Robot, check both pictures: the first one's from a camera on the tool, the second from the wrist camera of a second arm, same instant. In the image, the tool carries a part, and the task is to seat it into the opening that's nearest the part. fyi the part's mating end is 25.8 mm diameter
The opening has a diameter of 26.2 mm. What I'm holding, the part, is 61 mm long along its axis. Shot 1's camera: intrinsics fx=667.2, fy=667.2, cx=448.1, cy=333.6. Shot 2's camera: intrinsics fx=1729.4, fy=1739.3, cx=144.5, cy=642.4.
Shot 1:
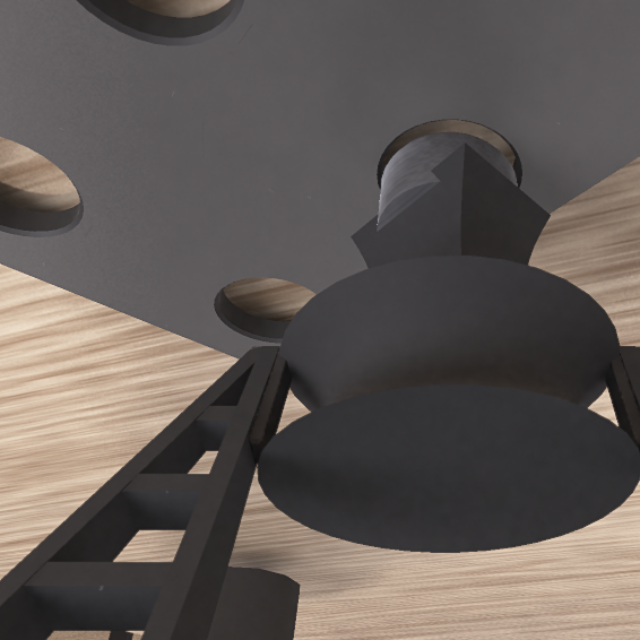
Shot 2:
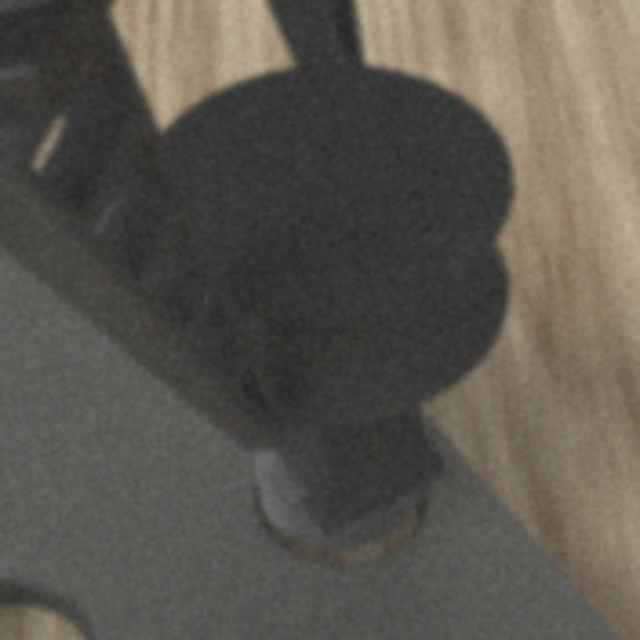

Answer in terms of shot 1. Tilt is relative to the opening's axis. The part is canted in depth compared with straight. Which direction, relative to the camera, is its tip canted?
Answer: Away from the camera
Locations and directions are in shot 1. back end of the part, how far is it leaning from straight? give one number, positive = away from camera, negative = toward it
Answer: -4°
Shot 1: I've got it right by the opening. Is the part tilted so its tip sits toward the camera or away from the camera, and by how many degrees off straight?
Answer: Tip away from the camera, 4°
